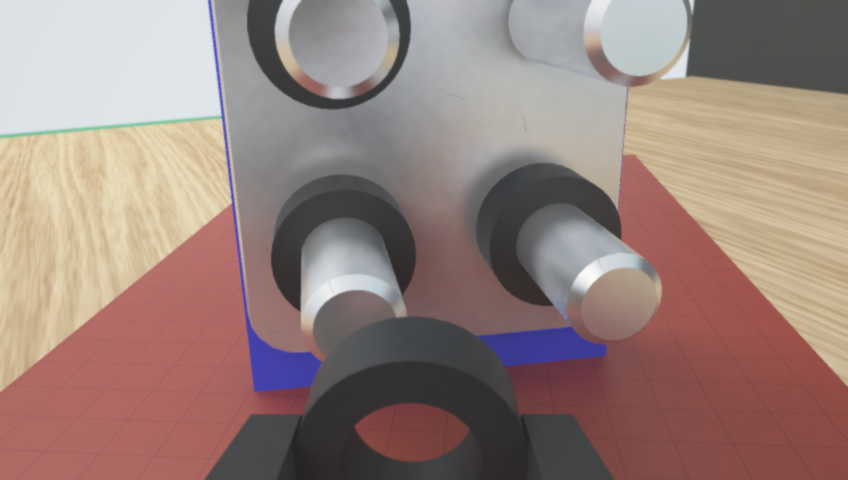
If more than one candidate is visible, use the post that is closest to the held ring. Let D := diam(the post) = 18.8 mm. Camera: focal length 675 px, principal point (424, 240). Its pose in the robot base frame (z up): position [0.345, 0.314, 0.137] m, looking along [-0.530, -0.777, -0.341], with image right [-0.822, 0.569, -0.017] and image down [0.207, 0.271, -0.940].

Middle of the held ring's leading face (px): (412, 409)
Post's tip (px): (355, 328)
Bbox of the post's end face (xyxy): [312, 289, 397, 365]
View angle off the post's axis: 27°
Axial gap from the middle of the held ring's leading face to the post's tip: 17 mm
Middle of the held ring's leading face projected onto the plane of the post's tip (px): (398, 353)
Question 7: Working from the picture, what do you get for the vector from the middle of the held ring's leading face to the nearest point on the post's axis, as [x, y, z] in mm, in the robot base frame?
[6.6, -3.1, 5.7]
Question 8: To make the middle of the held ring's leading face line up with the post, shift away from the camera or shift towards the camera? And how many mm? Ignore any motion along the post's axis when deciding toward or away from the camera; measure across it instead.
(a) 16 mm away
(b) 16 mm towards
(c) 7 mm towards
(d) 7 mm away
c
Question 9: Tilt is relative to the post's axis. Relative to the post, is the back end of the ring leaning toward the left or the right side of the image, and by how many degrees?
Toward the left side, 9 degrees
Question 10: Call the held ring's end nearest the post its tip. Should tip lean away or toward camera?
toward
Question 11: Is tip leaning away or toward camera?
away
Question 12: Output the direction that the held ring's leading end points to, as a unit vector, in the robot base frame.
[-0.57, -0.82, -0.02]
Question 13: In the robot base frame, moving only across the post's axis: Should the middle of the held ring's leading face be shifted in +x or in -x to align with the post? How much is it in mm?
+x, 7 mm
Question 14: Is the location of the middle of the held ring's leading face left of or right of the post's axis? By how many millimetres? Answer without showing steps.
Right, 6 mm
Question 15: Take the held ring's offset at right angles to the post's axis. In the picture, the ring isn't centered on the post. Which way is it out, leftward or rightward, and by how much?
Rightward, 6 mm
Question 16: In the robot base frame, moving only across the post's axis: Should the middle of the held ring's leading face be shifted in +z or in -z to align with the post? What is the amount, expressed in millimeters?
+z, 6 mm
